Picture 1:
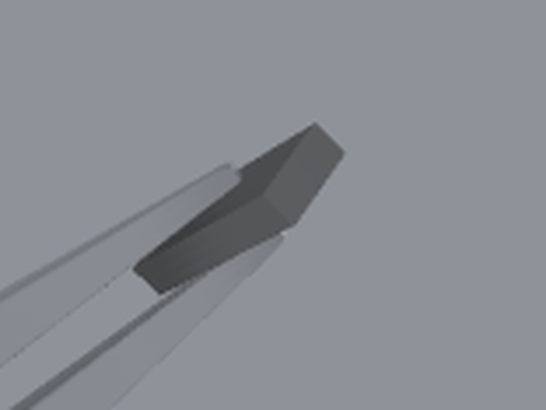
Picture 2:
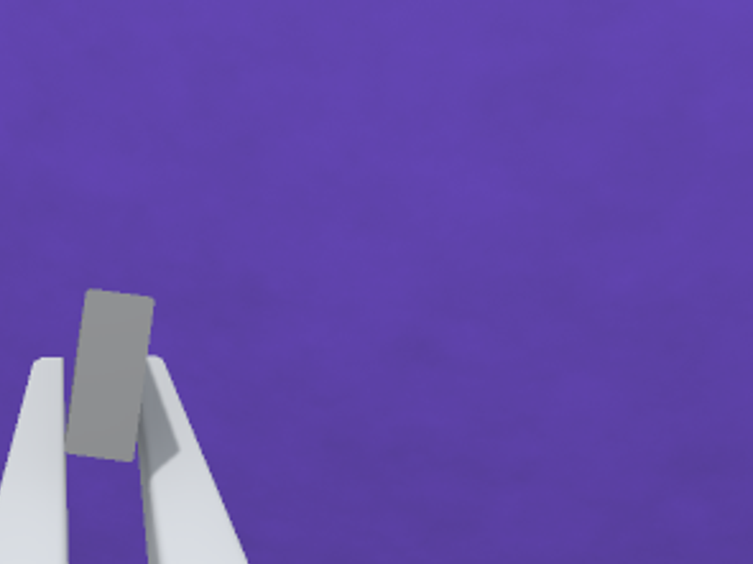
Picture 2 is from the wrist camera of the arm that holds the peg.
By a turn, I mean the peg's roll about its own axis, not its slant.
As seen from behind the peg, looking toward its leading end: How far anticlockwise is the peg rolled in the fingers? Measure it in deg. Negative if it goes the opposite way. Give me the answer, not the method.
-9
